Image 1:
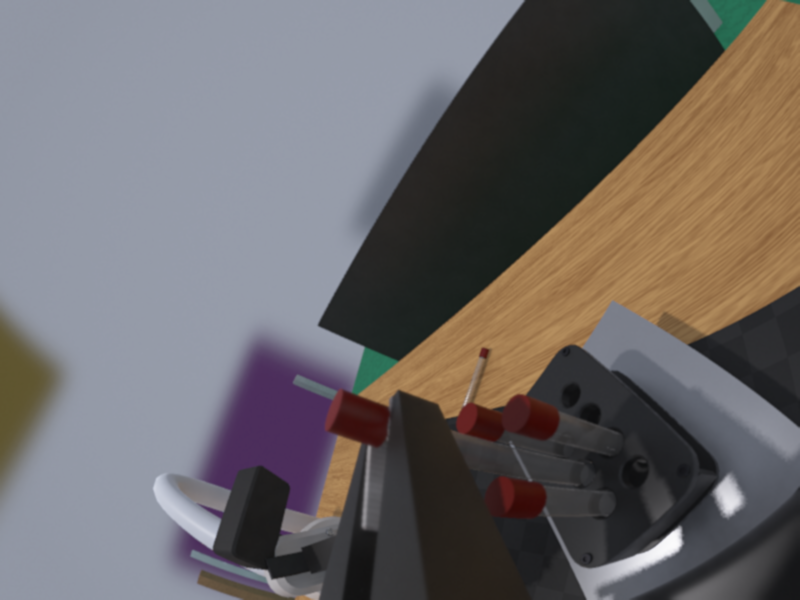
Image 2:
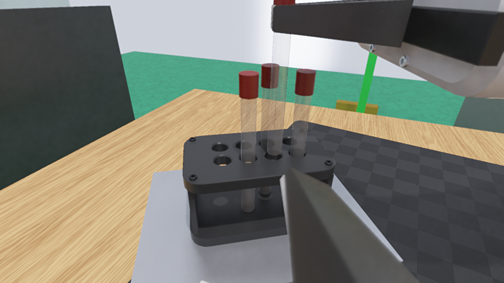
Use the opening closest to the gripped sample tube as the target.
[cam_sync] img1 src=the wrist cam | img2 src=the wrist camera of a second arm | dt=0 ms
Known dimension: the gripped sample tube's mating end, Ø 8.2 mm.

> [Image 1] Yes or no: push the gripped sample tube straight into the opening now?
Yes. It's lined up and straight, so slide it straight in.
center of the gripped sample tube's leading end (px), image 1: [579, 474]
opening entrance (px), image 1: [582, 473]
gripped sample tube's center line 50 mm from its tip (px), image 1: [469, 452]
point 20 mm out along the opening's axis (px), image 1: [547, 467]
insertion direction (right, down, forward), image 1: [0.87, 0.42, 0.25]
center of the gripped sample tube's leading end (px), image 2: [274, 152]
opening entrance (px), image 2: [273, 154]
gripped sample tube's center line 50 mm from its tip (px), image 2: [280, 63]
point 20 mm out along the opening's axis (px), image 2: [275, 123]
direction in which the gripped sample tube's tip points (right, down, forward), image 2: [-0.02, 0.88, 0.48]
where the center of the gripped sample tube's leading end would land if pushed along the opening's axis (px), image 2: [274, 154]
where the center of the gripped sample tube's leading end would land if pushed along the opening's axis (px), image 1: [582, 474]
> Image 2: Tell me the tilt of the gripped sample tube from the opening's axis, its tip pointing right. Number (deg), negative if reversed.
0
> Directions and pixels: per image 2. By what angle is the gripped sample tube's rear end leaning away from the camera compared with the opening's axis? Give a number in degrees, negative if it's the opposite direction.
0
